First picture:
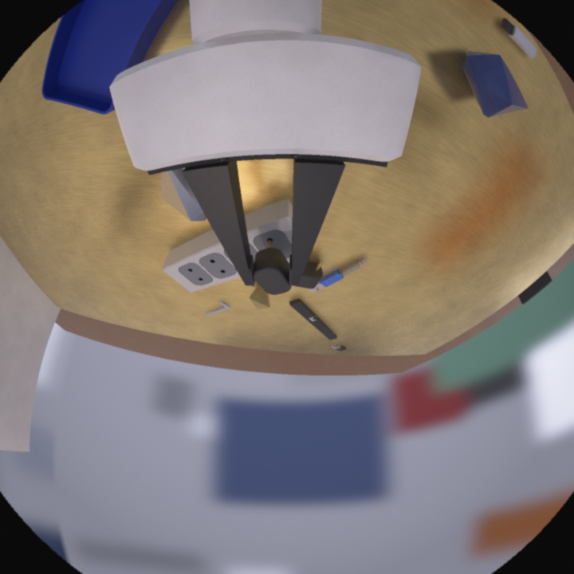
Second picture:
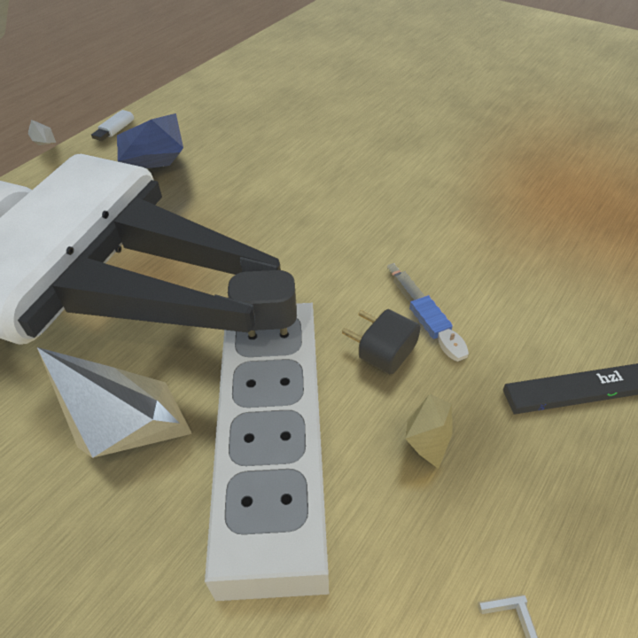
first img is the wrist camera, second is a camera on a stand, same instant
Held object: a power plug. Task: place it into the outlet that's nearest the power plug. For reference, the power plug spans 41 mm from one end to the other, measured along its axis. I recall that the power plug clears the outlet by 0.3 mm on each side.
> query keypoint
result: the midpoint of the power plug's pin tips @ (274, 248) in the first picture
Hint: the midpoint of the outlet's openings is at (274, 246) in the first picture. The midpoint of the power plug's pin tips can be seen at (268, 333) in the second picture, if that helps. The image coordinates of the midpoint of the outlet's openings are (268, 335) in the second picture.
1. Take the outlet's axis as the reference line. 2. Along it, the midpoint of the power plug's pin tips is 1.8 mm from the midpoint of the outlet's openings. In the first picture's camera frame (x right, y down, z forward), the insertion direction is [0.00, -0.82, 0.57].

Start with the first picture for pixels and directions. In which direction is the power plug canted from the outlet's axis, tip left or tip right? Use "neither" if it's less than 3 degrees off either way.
neither

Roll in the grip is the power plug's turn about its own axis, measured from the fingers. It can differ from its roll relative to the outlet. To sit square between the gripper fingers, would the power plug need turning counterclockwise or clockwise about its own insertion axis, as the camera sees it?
Clockwise

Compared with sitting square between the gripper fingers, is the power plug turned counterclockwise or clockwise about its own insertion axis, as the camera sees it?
Counterclockwise

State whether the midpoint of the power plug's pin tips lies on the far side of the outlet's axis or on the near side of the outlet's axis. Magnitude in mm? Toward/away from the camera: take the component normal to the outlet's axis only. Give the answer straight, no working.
near side, 0.1 mm

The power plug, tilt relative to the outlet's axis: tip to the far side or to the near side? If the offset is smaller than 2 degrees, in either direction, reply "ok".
ok

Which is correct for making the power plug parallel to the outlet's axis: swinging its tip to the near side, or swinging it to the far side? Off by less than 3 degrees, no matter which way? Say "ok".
ok
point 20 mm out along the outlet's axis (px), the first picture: (273, 262)
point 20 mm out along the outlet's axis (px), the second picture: (265, 313)
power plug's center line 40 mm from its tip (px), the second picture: (261, 286)
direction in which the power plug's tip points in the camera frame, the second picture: [0.02, 0.66, 0.75]
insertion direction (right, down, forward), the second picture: [0.02, 0.66, 0.75]
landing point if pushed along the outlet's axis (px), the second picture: (268, 335)
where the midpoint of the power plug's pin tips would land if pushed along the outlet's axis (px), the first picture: (274, 246)
